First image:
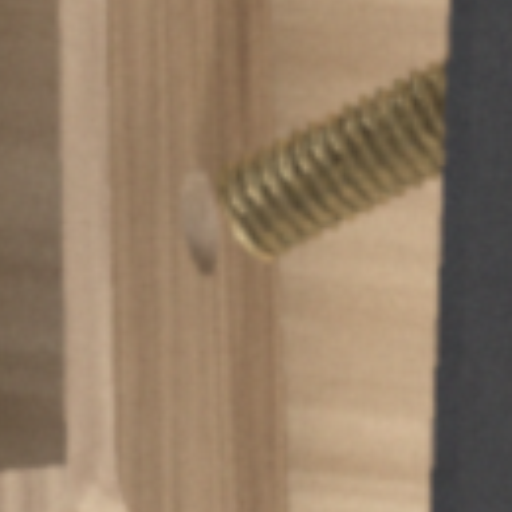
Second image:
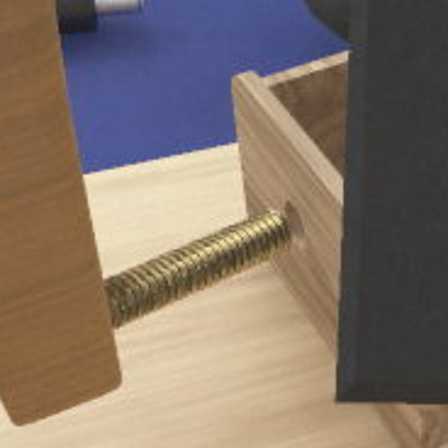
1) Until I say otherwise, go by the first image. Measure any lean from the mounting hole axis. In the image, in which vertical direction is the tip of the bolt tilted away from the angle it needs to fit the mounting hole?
Down
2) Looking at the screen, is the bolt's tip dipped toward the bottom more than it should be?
Yes
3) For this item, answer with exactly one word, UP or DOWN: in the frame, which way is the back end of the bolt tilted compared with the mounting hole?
UP
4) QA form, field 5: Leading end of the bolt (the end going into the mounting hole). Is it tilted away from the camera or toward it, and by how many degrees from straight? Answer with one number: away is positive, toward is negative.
7°
